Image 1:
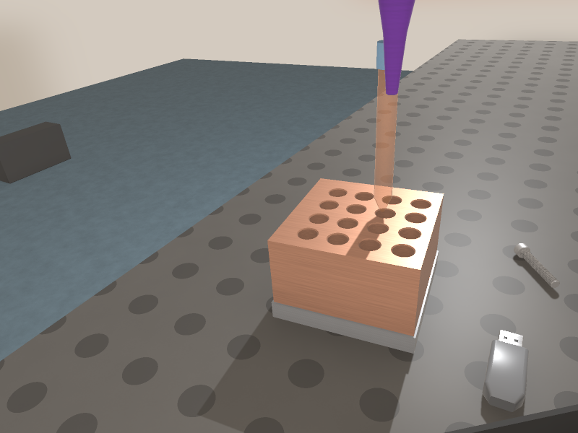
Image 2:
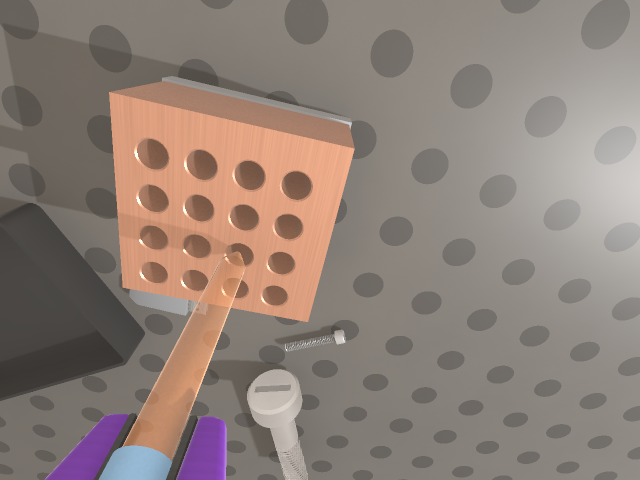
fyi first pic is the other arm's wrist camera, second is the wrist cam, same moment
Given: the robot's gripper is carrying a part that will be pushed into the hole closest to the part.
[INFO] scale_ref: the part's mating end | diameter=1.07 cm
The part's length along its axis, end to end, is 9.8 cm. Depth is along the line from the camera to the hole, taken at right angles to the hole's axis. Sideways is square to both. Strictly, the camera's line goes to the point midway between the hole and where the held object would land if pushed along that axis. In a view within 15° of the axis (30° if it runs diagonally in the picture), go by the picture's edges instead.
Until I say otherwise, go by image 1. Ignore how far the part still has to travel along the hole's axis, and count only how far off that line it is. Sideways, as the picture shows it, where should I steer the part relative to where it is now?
Further right
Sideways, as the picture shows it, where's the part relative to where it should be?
Too far left
